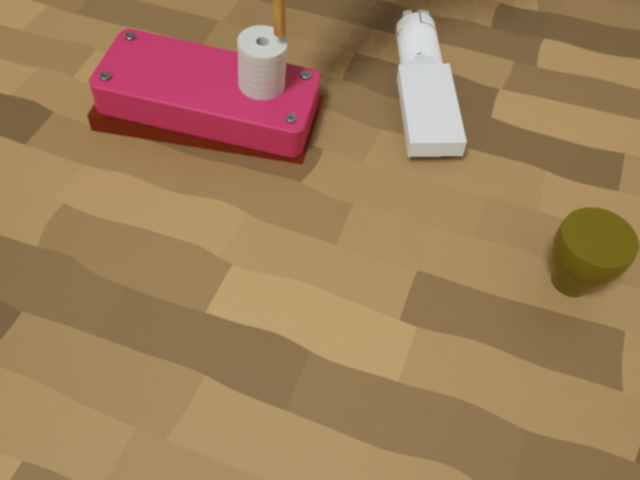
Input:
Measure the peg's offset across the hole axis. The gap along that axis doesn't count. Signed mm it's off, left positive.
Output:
-5.7 mm

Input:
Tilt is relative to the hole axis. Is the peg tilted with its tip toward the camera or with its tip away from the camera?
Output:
It's tilted 7° with its tip toward the camera.

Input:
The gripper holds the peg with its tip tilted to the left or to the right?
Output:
The tip is tilted to the right.

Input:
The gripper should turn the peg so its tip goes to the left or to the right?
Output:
So the tip goes to the left.

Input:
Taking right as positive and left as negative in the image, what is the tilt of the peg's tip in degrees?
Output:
4°
